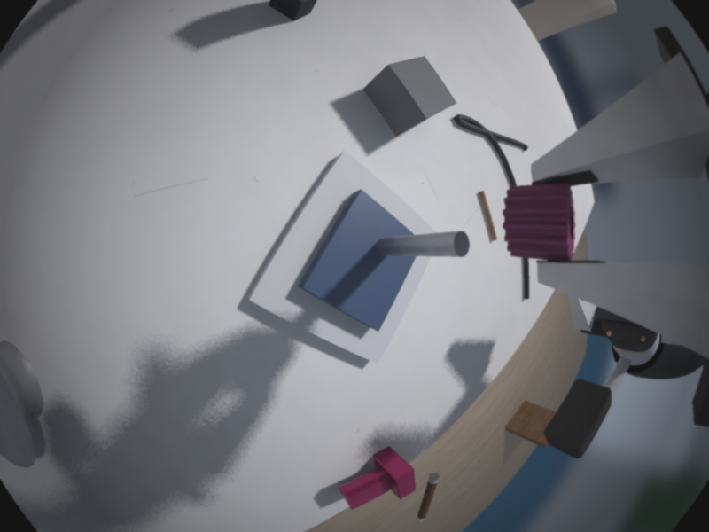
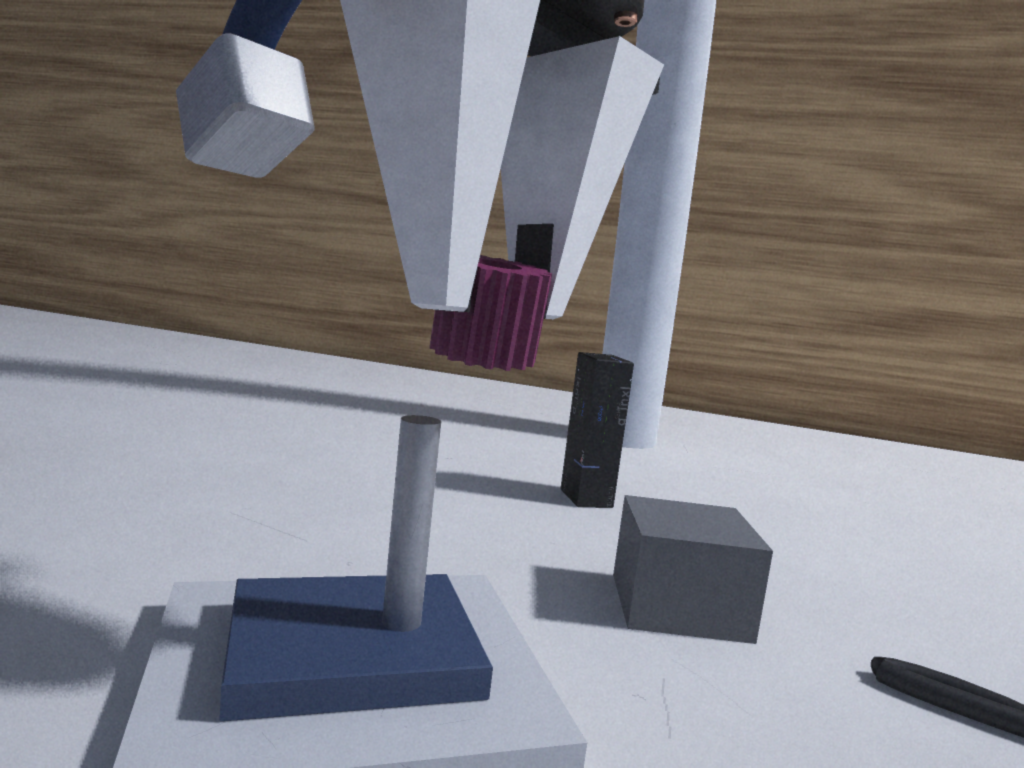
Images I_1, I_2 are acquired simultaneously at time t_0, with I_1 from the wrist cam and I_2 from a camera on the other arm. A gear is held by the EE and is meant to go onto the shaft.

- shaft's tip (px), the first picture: (461, 243)
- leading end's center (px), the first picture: (514, 221)
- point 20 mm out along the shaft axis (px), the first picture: (510, 242)
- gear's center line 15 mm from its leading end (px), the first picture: (555, 222)
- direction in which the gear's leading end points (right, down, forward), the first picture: [-0.57, -0.09, 0.82]
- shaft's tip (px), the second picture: (421, 419)
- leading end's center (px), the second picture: (482, 354)
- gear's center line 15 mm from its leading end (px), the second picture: (493, 289)
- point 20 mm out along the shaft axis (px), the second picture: (429, 334)
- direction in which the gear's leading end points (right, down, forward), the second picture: [-0.18, 0.94, 0.28]
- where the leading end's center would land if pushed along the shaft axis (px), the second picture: (474, 426)
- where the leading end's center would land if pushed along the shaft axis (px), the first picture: (477, 224)
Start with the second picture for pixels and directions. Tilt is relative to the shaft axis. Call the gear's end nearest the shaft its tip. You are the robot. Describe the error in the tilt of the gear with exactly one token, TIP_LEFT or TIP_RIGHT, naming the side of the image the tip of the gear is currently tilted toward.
TIP_LEFT
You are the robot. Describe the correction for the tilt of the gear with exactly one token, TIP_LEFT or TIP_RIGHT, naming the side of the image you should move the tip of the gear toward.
TIP_RIGHT
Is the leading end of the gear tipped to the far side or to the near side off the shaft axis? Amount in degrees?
7.6 degrees to the far side
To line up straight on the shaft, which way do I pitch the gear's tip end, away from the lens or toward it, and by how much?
Toward the lens, 7.6°
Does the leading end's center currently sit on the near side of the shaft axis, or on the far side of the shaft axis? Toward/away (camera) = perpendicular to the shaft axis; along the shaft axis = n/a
near side
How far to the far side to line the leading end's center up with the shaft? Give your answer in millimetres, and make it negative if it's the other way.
1.3
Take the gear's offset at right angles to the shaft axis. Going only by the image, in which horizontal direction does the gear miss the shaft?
Rightward
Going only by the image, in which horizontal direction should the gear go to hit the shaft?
Leftward
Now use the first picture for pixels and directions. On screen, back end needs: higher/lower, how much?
Higher, 3.9°
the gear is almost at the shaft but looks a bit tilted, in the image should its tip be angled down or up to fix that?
its tip should be angled down.
